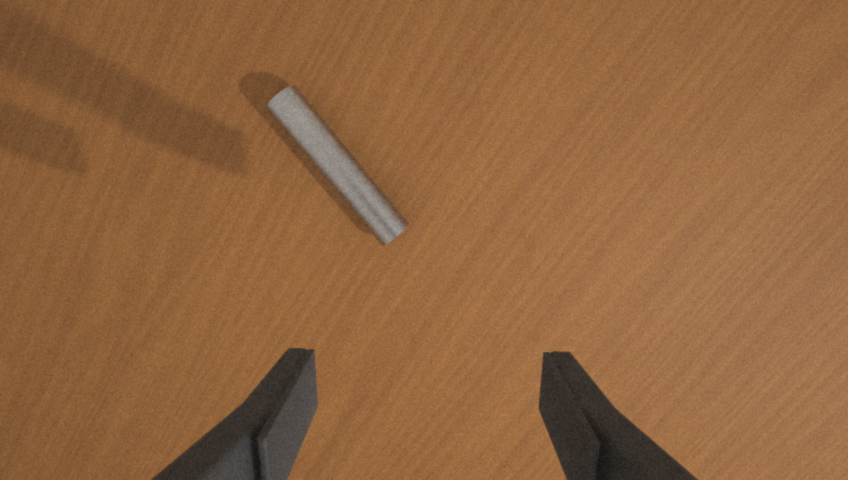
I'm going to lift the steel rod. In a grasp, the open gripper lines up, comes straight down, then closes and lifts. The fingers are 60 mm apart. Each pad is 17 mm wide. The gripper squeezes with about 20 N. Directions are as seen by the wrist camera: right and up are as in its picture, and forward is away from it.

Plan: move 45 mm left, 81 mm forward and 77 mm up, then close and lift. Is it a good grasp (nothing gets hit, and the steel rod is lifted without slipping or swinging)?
Yes
